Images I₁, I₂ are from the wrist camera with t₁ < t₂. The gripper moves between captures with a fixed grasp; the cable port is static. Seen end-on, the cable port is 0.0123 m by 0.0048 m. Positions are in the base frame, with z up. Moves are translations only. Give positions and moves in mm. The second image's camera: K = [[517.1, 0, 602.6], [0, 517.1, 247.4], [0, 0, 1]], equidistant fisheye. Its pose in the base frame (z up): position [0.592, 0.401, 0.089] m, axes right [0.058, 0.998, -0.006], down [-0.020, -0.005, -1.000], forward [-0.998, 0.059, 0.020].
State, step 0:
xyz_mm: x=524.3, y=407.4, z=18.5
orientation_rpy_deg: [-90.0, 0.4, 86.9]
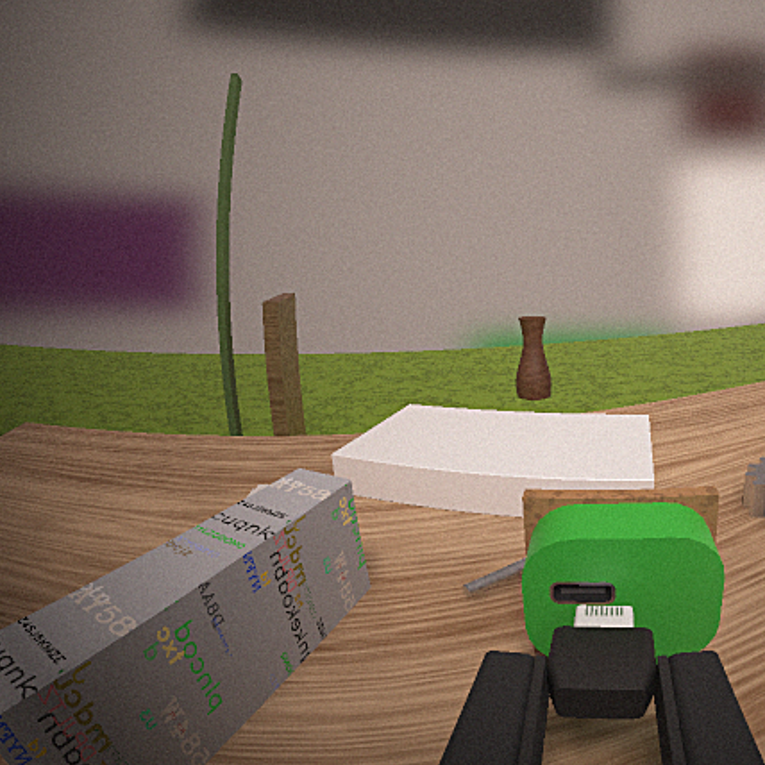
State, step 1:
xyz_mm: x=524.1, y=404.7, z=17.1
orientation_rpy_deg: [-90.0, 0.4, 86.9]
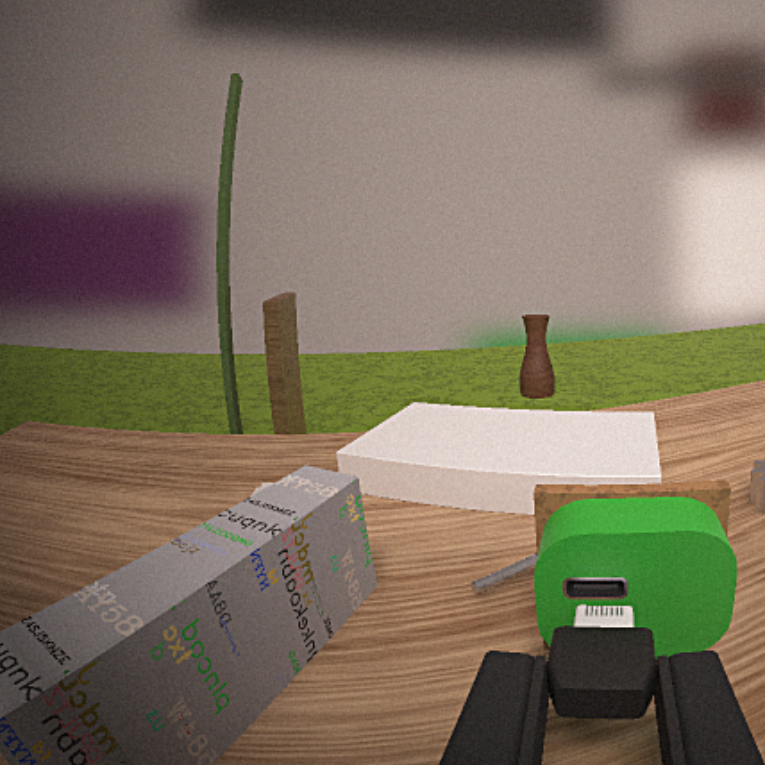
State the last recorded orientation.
[-90.0, 0.4, 86.9]
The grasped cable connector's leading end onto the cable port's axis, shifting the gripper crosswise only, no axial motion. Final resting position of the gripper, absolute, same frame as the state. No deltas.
x=524.0, y=402.9, z=20.5
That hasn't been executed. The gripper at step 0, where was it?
x=524.3, y=407.4, z=18.5
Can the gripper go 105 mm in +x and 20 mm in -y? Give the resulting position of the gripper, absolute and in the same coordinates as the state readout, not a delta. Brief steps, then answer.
Now at x=524.1, y=404.7, z=17.1
Move by x=105.0, y=-20.0, z=0.0
x: 524.1 + 105.0 = 629.1
y: 404.7 - 20.0 = 384.7
z: 17.1 + 0.0 = 17.1
So: x=629.1, y=384.7, z=17.1
